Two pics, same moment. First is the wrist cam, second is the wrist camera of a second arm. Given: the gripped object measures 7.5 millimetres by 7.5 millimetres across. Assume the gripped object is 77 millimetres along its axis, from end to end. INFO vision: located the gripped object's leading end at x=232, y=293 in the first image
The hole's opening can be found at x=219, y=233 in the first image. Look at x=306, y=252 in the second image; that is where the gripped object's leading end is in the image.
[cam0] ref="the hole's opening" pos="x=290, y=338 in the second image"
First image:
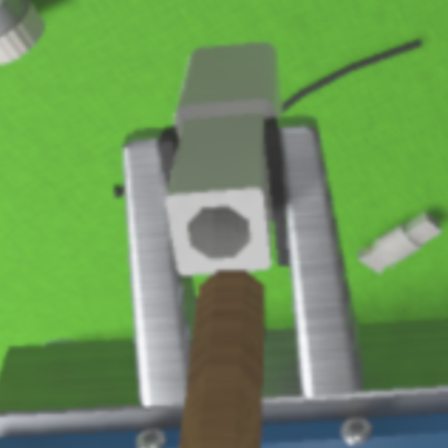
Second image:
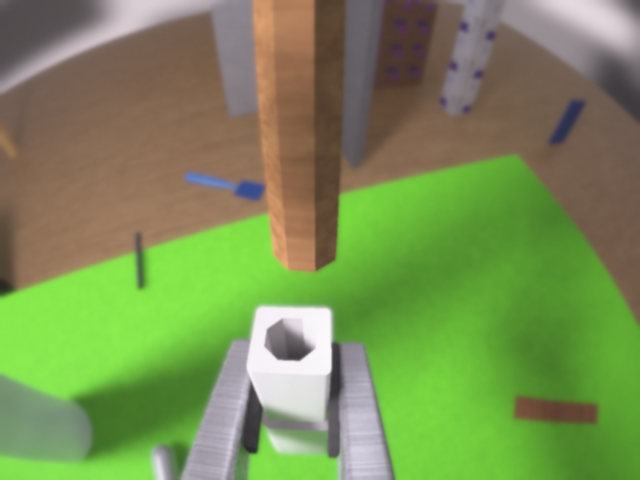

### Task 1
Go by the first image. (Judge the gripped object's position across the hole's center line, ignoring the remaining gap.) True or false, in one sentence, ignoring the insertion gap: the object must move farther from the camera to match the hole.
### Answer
True, it must move farther from the camera.
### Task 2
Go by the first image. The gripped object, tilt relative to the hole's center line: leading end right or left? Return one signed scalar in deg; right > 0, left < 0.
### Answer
0
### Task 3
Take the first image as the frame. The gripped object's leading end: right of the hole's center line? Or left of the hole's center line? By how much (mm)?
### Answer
right, 2.4 mm
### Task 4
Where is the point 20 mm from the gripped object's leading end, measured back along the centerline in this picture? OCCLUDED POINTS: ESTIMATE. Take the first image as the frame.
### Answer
x=223, y=414
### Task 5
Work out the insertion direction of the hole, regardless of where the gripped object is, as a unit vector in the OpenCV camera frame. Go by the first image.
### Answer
[0.01, -0.64, 0.77]
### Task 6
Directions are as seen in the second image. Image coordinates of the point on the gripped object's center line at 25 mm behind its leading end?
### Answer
x=301, y=35
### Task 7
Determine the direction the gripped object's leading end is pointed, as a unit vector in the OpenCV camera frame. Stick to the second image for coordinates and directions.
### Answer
[0.00, 0.77, 0.64]
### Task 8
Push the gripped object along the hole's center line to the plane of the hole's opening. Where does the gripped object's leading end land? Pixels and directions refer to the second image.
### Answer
x=309, y=328
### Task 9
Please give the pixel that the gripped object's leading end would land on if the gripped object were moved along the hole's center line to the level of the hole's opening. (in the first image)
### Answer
x=238, y=218
